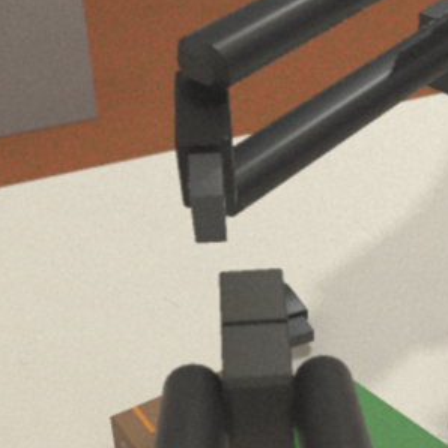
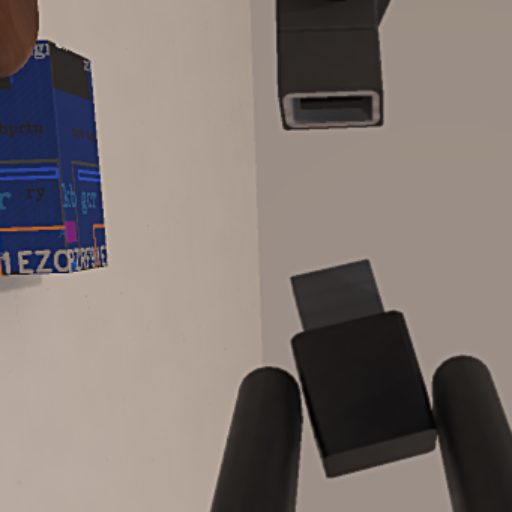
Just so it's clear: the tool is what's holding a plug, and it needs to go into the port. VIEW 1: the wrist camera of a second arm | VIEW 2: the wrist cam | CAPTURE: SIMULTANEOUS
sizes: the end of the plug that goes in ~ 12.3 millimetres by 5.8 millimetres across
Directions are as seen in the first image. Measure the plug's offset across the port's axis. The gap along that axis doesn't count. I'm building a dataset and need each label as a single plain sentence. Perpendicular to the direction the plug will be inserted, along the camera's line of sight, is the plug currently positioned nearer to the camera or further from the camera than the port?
It is positioned further from the camera.
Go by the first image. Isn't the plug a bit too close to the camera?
No
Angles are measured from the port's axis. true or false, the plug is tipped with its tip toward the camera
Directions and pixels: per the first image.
false
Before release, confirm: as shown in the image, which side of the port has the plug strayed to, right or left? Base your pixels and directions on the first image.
Left
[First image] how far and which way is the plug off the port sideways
6.7 mm left
